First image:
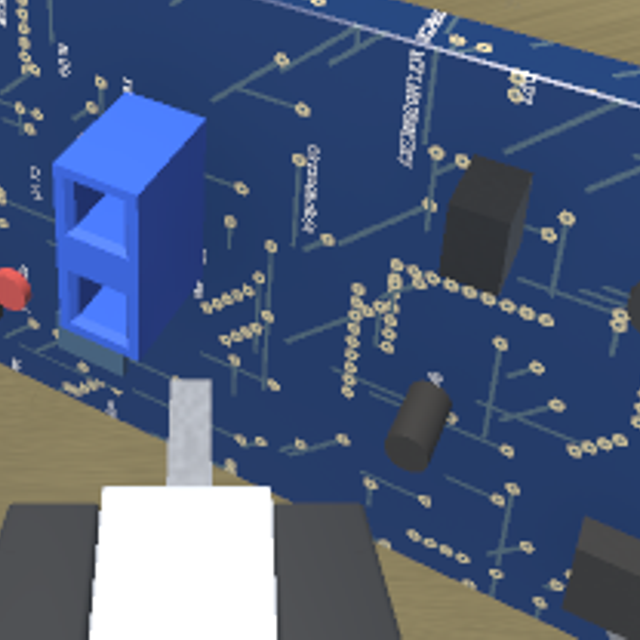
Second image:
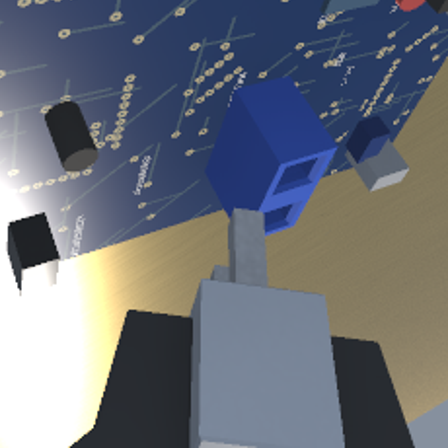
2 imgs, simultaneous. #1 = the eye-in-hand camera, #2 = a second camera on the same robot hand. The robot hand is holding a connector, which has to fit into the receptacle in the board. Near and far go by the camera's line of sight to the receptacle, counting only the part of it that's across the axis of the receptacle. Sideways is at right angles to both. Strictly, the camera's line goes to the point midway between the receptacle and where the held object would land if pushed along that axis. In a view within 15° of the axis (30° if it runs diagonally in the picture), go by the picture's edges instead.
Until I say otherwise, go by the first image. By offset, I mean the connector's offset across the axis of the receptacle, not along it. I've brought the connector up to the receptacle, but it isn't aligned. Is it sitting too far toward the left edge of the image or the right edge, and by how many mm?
The right edge, 16.8 mm
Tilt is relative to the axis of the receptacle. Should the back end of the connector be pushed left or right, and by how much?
Left, 27°
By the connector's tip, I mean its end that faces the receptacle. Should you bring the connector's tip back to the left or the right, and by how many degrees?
The right, 27°
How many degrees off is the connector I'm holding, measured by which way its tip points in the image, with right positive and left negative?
-27°
